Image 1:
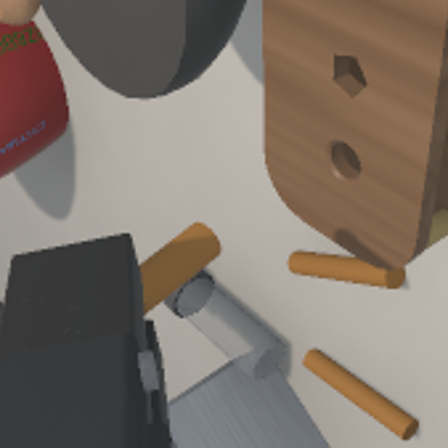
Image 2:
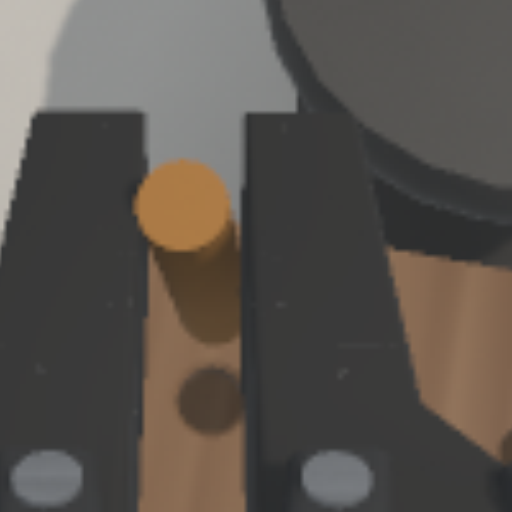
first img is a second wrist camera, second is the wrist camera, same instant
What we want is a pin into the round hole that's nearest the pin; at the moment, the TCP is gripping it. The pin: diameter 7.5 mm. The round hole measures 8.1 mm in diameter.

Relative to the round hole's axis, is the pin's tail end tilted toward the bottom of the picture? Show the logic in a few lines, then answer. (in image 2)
Leading end at (214, 309)
30 mm back along its center line: (194, 241)
If it were straight, that would be at (219, 208)
The difference has a component of 32.7 px toward the bottom of the picture
At about 10.82 px/mm, that's 32.7 / 10.82 = 3.0 mm
Its tail end leans asin(3.0 / 30) = 6° that way, so its leading end points toward the top of the picture
Answer: yes
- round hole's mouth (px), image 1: (343, 162)
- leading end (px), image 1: (206, 239)
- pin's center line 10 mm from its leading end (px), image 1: (167, 270)
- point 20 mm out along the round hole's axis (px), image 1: (266, 207)
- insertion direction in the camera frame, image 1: [0.81, -0.46, 0.37]
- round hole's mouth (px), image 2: (210, 398)
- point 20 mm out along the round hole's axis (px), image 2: (212, 353)
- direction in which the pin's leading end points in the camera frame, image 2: [0.04, 0.31, 0.95]
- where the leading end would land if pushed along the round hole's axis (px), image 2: (210, 391)
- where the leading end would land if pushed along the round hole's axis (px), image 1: (340, 160)
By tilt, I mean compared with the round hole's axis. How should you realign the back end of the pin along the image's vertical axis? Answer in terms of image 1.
Tilt it up
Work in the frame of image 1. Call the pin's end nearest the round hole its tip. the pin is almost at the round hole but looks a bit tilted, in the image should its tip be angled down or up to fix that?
its tip should be angled down.
